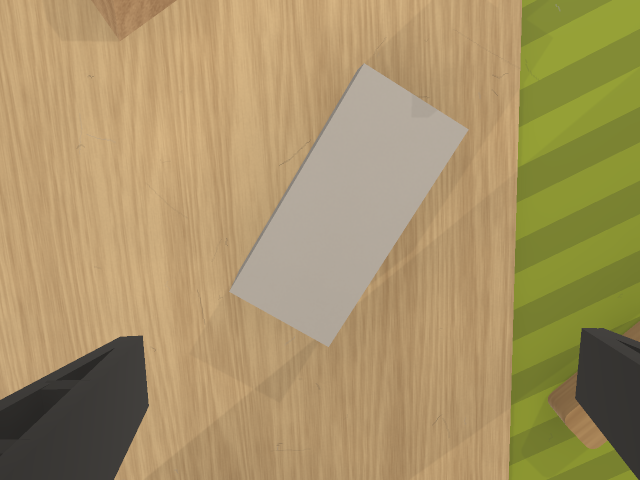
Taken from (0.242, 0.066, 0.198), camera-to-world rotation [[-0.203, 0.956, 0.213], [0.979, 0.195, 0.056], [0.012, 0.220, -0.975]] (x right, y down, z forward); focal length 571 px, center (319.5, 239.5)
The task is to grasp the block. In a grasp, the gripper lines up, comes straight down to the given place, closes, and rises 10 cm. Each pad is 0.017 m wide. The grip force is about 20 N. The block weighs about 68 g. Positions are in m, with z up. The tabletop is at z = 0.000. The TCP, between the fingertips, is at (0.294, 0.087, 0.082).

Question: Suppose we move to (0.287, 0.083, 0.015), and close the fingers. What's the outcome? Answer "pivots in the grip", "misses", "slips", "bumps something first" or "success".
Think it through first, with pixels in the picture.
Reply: Open fingertips: (193, 260) and (479, 256)
Their height above the table: 0.015 m
Way in: clear.
The fingers overlap it by 0.010 m from their tips.
Width at the pads: 0.049 m
Once gripped, the pads press on it about 10° from head-on.
Weight: about 68 g
Center of mass: (343, 206), 0.020 m horizontally from the middle of where it's gripped
The pads can hold that.
Answer: success

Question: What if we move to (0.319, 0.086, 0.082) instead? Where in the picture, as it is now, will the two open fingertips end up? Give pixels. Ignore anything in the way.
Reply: (126, 469) and (541, 461)

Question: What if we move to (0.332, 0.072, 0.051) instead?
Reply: (104, 433) and (437, 427)

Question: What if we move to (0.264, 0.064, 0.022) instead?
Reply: (140, 183) and (448, 178)
